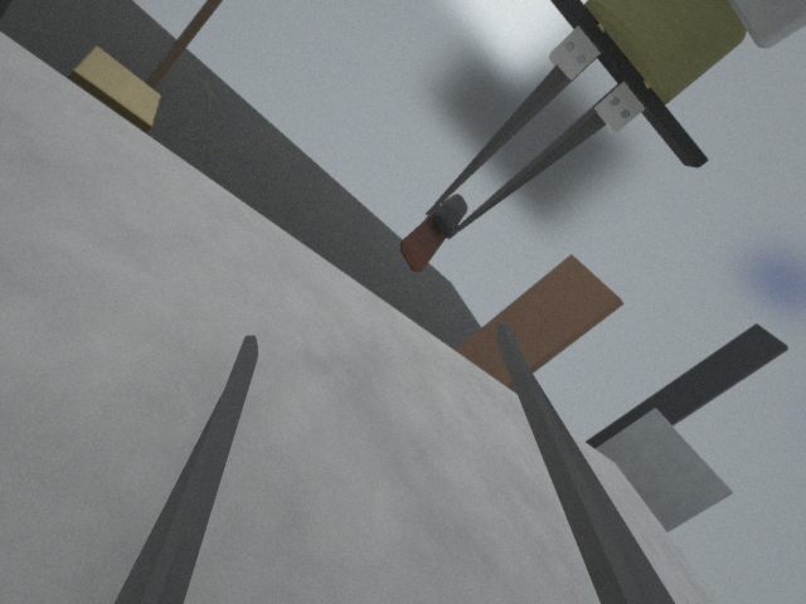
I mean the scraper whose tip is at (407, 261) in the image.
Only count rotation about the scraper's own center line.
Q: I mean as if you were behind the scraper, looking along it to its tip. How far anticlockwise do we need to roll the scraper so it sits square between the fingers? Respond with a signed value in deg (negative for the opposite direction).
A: -12

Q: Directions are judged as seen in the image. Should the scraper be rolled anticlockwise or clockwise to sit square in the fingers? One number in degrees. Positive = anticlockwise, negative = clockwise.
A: 12
